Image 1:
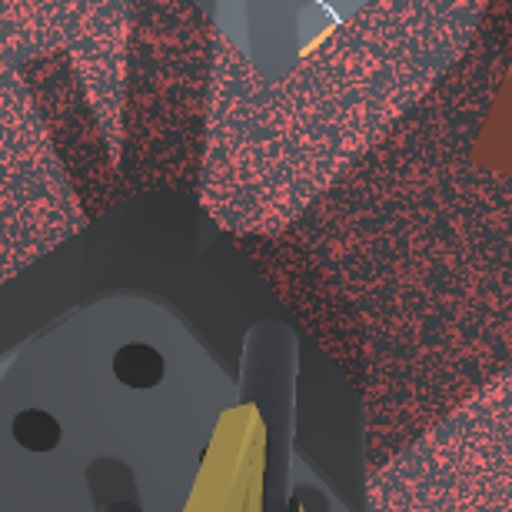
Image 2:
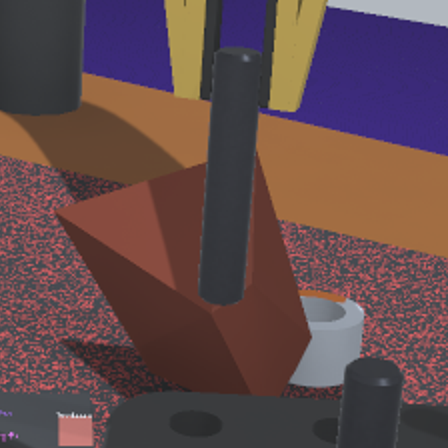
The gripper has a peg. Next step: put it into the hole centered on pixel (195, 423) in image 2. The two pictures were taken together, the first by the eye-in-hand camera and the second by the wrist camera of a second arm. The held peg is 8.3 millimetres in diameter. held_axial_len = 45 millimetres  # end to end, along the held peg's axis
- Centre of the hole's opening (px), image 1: [138, 366]
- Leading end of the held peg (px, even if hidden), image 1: [271, 340]
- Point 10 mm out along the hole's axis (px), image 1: [130, 397]
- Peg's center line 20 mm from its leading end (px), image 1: [264, 409]
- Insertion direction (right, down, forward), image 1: [0.04, -0.22, 0.98]
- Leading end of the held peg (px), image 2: [220, 297]
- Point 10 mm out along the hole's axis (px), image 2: [199, 367]
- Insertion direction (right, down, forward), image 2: [-0.06, 0.95, 0.29]
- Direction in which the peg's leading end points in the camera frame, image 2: [-0.06, 0.95, 0.29]
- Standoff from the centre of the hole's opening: 12 mm
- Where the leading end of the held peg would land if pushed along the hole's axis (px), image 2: [215, 357]
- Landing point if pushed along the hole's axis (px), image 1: [274, 306]
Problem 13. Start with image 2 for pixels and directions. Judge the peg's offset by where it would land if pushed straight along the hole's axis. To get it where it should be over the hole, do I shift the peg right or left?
left
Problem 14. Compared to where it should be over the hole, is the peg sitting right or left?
right
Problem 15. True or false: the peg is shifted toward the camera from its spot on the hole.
False
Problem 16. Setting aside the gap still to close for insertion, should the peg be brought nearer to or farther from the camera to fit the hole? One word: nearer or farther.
nearer
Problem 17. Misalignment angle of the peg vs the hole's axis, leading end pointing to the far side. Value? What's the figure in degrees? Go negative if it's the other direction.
0.0
